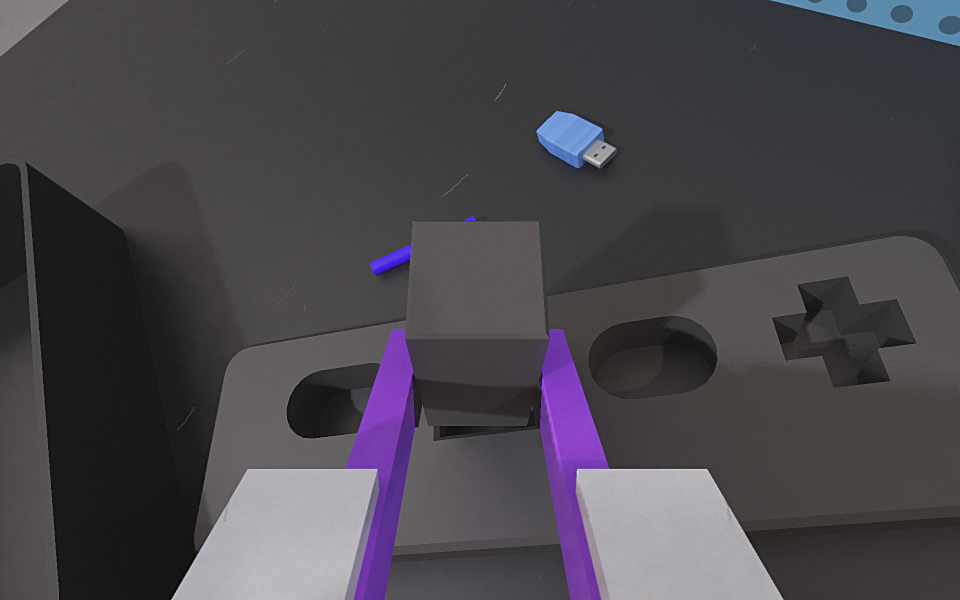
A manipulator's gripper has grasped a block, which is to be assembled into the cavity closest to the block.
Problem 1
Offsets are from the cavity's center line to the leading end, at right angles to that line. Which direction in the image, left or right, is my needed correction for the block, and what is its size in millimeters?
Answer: Right, 0.8 mm
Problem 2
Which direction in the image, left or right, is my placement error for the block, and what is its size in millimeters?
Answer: Left, 0.8 mm
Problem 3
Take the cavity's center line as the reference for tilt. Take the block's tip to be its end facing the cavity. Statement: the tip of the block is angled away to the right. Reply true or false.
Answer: false
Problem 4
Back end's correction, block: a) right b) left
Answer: b
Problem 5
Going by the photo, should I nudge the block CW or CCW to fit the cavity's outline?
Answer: Nudge it 2° CCW.
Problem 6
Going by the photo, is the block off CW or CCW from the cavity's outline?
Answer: It's off 2° CW.
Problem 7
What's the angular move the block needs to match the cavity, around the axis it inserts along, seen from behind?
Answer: 2 degrees counterclockwise
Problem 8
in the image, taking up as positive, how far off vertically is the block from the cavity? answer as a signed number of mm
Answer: -1.5 mm
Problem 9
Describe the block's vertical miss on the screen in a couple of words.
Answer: Too far down
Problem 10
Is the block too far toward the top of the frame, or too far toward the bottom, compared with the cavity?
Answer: Too far toward the bottom
